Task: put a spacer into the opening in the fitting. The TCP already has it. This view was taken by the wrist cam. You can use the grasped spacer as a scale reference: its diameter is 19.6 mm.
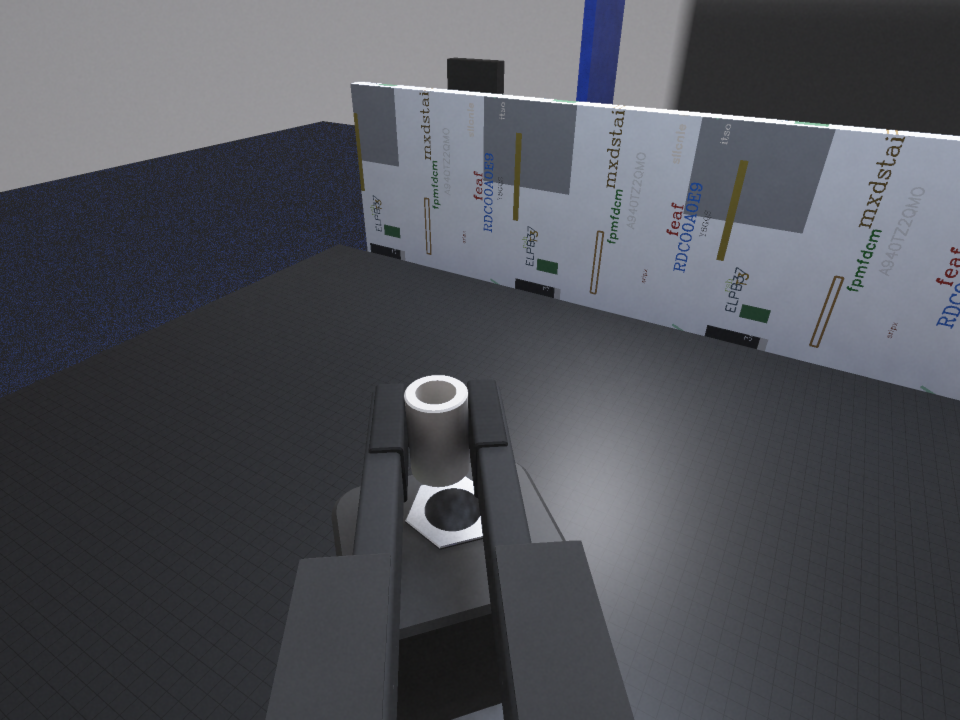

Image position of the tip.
(440, 466)
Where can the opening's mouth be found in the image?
(453, 508)
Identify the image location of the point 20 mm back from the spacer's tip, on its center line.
(437, 419)
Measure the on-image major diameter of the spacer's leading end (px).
58
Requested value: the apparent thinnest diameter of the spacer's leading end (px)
40
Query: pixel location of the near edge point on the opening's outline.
(454, 531)
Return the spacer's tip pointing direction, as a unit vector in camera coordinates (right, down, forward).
[0.01, 0.84, 0.54]
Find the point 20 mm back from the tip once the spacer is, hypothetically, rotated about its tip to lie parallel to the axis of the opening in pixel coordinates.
(438, 419)
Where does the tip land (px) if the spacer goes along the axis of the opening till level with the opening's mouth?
(442, 501)
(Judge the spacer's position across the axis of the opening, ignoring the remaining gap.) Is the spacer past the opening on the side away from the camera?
Yes
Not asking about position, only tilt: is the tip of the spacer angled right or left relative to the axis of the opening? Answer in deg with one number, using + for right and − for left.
1
